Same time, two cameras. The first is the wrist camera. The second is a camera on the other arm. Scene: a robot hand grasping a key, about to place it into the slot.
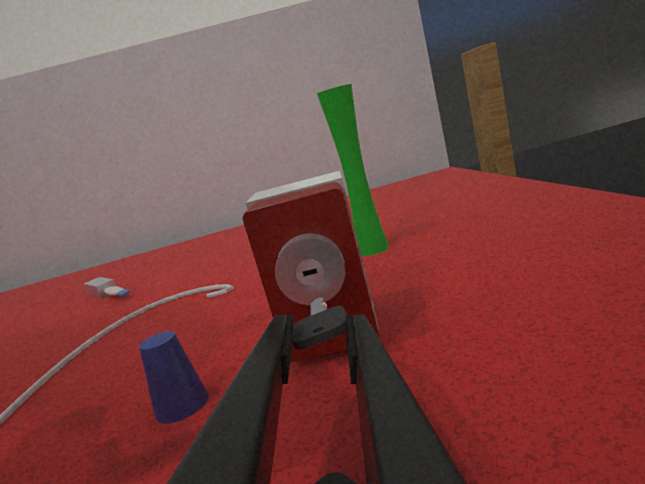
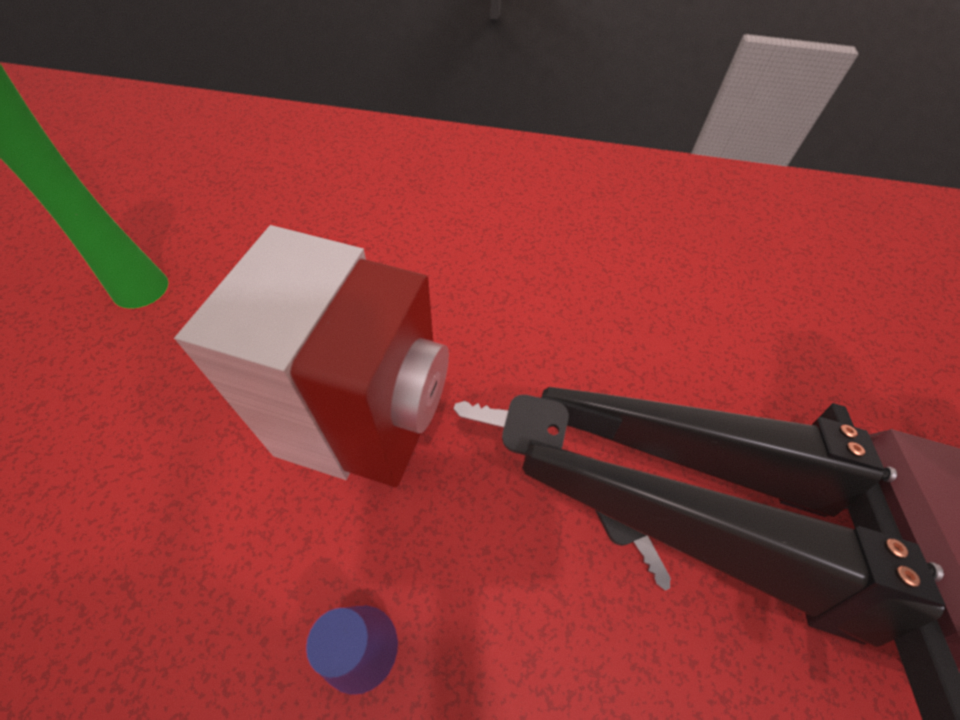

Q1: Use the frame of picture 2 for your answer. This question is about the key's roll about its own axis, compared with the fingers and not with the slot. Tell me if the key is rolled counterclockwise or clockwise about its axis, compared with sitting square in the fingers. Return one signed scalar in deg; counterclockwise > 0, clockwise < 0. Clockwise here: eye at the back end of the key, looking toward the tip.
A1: 22

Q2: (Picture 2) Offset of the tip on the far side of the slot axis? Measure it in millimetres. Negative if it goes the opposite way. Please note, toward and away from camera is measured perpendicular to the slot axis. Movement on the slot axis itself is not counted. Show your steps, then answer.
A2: Picture 2: tip at [454, 407], slot at [433, 389]
Picture 1: tip at [318, 300], slot at [309, 272]
Let g be the gap along the axis, d the offset away from picture 2's camera, and s the offset downward in picture 2
s ≈ 4.0 mm
In picture 2 it looks 9.1 mm out along the axis: 0.98 g + 0.21 d = 9.1
In picture 1 it looks 5.1 mm across the axis (right is positive): 0.75 d - 0.67 s = 5.1
Solving: g = 7.1 mm, d = 10.4 mm
Final answer: 10.4

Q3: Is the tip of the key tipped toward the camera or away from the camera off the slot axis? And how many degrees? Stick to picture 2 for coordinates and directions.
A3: Away, 1°

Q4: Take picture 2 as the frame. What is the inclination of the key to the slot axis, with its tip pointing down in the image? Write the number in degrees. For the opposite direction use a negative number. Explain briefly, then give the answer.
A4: Tip at [454, 407]
30 mm back along its center line: [537, 427]
If it were straight, that would be at [536, 431]
The difference has a component of 4.3 px up in the image
At about 2.9 px/mm, that's 4.3 / 2.9 = 1.5 mm
Its back end leans asin(1.5 / 30) = 3° that way, so its tip points down in the image
Final answer: 3
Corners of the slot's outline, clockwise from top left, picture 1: [302, 271], [316, 268], [317, 273], [303, 276]
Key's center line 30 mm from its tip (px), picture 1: [319, 327]
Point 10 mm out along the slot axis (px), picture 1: [309, 279]
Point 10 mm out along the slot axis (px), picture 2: [461, 397]
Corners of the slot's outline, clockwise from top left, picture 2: [436, 379], [437, 383], [430, 398], [430, 395]
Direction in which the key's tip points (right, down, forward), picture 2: [-0.96, -0.22, 0.15]
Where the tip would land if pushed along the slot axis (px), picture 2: [436, 401]
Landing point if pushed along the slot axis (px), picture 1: [319, 294]
